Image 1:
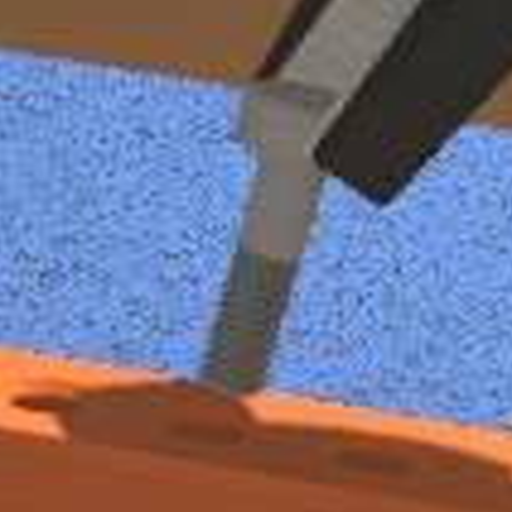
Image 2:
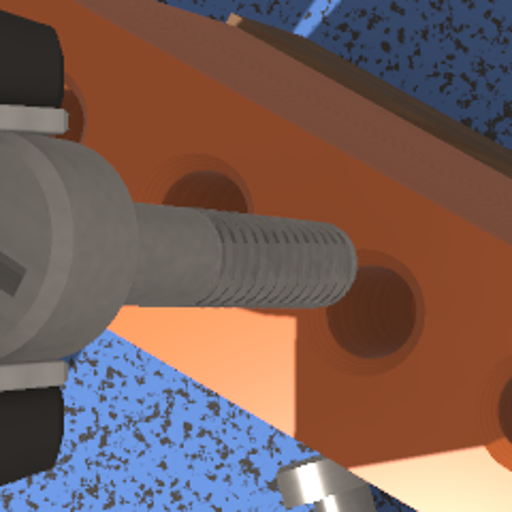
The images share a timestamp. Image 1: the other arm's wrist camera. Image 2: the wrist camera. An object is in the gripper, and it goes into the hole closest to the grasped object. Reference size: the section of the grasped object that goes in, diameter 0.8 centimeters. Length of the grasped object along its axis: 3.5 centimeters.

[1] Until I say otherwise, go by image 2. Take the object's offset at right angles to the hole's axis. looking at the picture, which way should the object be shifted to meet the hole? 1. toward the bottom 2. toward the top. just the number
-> 1
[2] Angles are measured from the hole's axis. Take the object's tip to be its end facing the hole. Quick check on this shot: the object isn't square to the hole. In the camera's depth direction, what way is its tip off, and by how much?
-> Toward the camera, 8°
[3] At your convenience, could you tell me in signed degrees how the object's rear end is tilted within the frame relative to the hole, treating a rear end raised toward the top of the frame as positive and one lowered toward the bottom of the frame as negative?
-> +3°
